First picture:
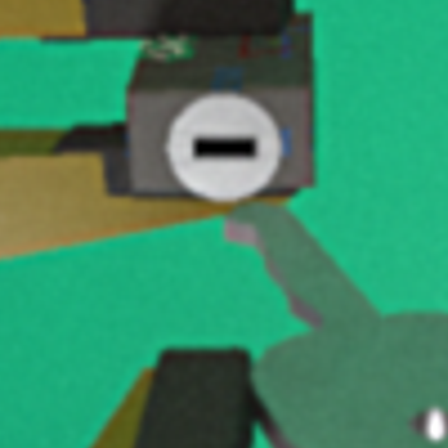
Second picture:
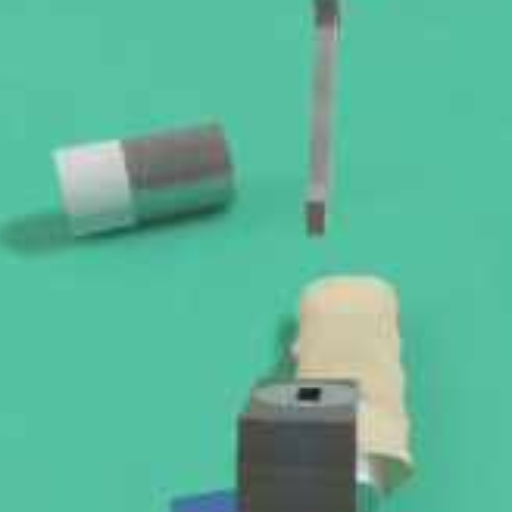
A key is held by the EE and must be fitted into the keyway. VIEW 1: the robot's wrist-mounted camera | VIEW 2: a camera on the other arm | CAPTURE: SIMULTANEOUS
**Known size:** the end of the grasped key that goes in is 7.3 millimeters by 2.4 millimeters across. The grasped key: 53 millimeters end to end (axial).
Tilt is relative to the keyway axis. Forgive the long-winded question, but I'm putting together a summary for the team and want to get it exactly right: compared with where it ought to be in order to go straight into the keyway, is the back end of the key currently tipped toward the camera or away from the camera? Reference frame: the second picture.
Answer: Away

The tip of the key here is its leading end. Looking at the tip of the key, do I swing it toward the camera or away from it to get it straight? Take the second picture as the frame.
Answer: Away

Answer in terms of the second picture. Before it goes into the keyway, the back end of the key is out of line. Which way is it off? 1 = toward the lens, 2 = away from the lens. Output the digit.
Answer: 2

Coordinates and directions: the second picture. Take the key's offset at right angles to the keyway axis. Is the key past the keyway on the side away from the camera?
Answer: Yes

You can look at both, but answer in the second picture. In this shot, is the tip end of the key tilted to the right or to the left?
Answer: It's tilted to the left.

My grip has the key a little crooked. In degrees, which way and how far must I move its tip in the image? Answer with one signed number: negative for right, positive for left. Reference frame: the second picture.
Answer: -2°
